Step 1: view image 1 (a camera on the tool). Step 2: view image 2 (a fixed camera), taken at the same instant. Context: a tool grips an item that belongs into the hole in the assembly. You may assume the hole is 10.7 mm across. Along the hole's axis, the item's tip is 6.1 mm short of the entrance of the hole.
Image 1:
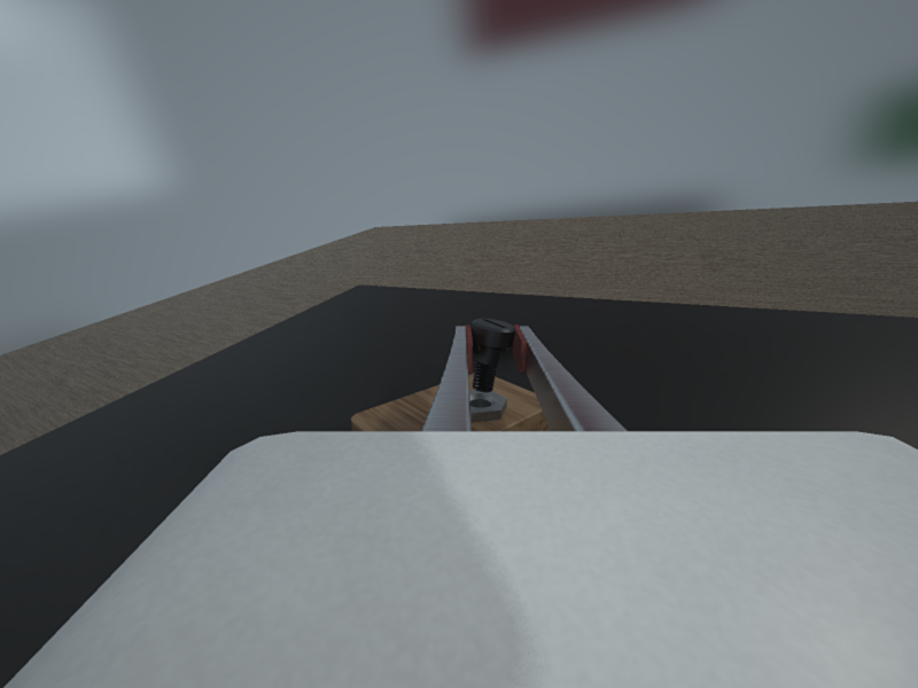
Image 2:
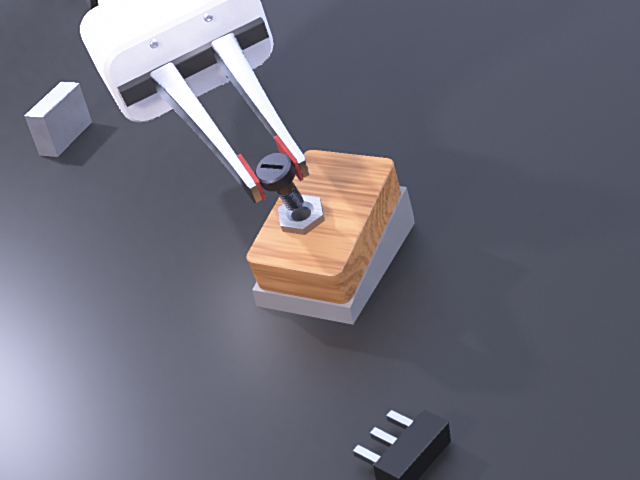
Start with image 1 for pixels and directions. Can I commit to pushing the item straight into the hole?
No. Tilt the item's rear end 8.8 deg left and 2.2 deg closer to the camera, pivoting on its tip. Move the item 0.9 mm left. Then push it straight in.
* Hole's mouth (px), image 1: [480, 400]
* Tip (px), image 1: [482, 388]
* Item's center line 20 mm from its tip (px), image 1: [490, 347]
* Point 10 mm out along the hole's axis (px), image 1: [480, 380]
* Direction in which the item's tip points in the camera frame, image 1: [-0.16, 0.95, 0.28]
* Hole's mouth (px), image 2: [300, 211]
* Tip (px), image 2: [295, 203]
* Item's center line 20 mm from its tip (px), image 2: [280, 179]
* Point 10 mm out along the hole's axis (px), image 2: [295, 197]
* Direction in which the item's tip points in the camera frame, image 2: [0.36, 0.56, 0.75]
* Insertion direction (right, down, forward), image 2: [0.24, 0.66, 0.71]
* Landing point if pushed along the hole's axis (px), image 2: [298, 211]
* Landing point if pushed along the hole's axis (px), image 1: [481, 400]
